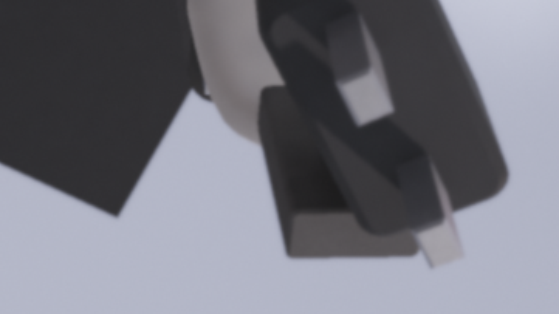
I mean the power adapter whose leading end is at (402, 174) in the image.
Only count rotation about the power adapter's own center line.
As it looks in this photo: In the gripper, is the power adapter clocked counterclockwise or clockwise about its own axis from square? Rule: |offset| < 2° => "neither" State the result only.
Counterclockwise
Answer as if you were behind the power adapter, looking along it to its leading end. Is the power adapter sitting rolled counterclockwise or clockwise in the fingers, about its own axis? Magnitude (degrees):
Clockwise, 28°
